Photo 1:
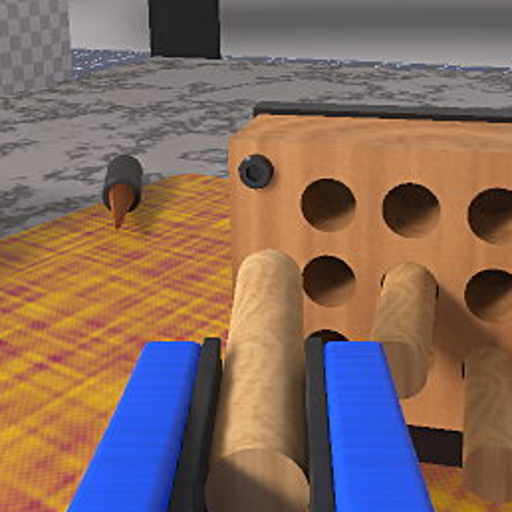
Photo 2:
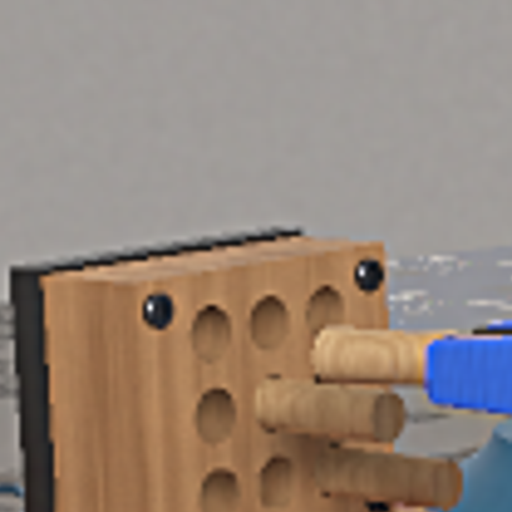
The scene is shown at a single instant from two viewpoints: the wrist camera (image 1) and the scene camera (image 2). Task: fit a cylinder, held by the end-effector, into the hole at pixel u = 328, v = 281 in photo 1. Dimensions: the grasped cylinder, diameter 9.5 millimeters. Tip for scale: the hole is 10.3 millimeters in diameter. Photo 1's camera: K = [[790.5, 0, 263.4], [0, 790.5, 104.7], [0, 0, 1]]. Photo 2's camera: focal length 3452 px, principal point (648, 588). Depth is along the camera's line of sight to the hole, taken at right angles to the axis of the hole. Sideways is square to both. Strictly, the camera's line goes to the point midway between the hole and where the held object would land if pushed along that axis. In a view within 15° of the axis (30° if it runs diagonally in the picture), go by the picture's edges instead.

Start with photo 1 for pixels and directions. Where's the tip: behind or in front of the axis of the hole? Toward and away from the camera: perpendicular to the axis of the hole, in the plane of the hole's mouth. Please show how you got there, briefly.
Photo 1: tip at (269, 279), hole at (328, 281)
Photo 2: tip at (327, 354), hole at (215, 416)
Let g be the gap along the axis, d the offset away from photo 1's camera, and s the offset to the right in photo 1
s ≈ -8.6 mm
In photo 1 it looks 3.2 mm out along the axis: 0.44 g + 0.9 d + 0.06 s = 3.2
In photo 2 it looks 17.9 mm out along the axis: 0.71 g - 0.14 d + 0.69 s = 17.9
Solving: g = 31.4 mm, d = -11.2 mm
=> In front
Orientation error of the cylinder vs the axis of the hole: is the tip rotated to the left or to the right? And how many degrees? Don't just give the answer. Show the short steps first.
Tip at (269, 279)
30 mm back along its center line: (262, 397)
If it were straight, that would be at (203, 392)
The difference has a component of 55.7 px to the right
At about 9.3 px/mm, that's 55.7 / 9.3 = 6.0 mm
Its back end leans asin(6.0 / 30) = 12° that way, so its tip points to the left
=> 12° left
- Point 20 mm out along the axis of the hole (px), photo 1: (307, 332)
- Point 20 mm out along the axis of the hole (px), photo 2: (296, 425)
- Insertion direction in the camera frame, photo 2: [-0.79, -0.11, 0.61]
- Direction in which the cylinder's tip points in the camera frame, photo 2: [-0.90, -0.07, 0.43]
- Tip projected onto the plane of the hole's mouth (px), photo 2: (198, 342)
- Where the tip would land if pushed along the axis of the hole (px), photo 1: (311, 209)
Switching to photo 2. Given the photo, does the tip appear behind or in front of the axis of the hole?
In front
